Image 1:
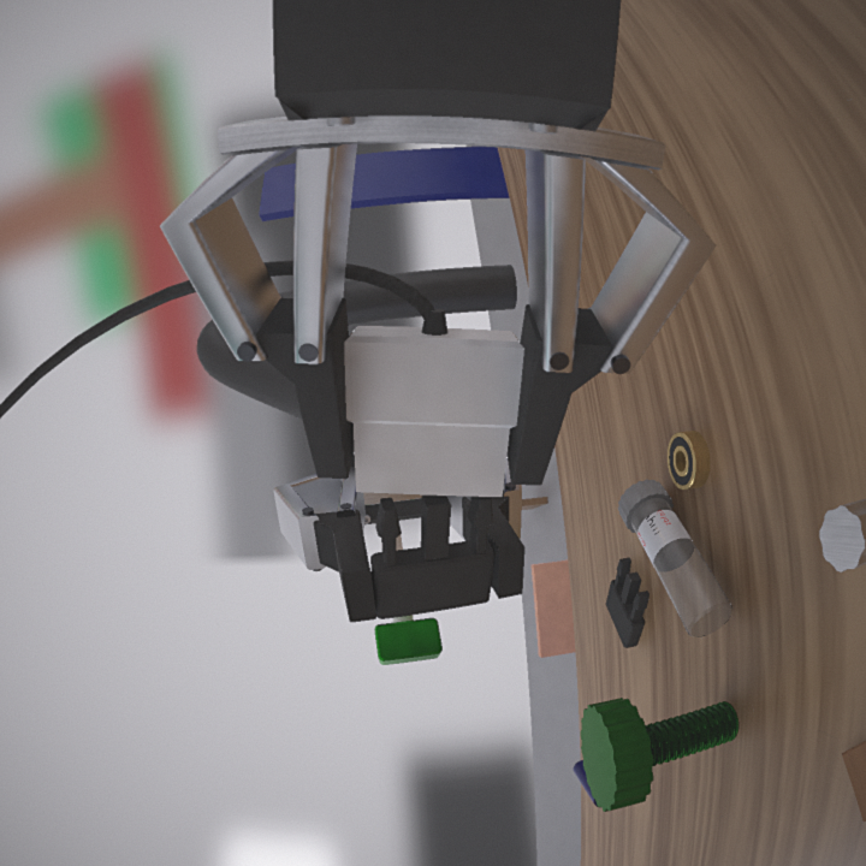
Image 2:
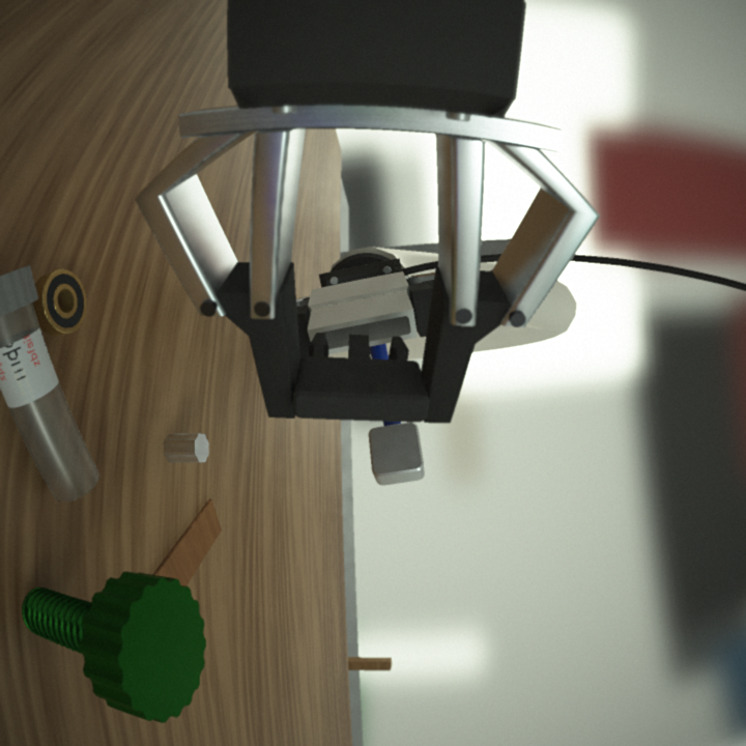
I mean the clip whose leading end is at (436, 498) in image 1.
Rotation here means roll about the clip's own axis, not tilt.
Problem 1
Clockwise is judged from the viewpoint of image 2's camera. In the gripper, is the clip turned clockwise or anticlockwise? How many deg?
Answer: 2° clockwise
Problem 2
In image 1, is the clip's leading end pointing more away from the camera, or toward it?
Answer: toward
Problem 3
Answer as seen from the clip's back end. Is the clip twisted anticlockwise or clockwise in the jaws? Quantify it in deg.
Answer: 2° clockwise
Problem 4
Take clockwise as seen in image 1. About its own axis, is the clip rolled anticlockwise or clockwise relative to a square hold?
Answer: anticlockwise
